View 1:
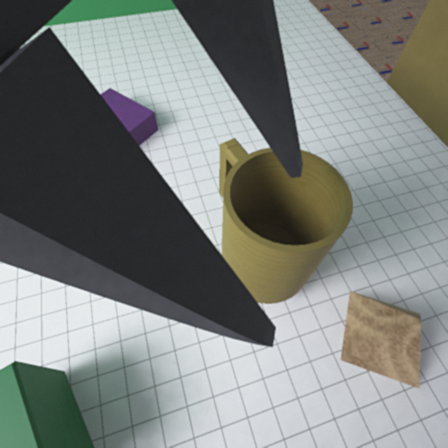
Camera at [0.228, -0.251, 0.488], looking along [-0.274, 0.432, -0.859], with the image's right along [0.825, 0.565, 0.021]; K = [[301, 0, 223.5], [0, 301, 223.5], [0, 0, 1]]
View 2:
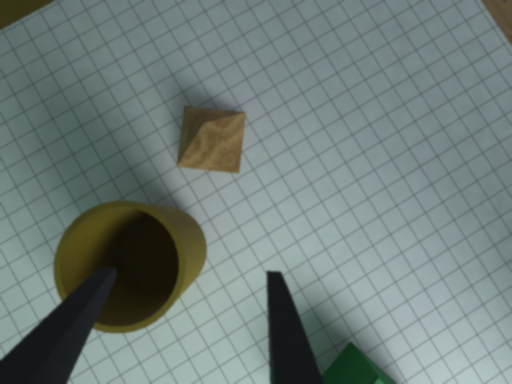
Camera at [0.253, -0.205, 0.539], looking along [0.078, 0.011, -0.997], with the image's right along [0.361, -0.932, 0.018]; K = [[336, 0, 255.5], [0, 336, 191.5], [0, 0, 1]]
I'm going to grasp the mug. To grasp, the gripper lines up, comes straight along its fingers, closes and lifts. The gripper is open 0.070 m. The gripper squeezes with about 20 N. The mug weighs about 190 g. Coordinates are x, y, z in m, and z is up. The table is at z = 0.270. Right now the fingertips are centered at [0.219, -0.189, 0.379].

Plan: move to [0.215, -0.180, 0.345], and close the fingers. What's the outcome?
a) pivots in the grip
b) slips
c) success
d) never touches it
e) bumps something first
c

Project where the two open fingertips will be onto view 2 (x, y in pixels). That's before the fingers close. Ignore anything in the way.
[123, 262] and [247, 265]

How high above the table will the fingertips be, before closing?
0.075 m
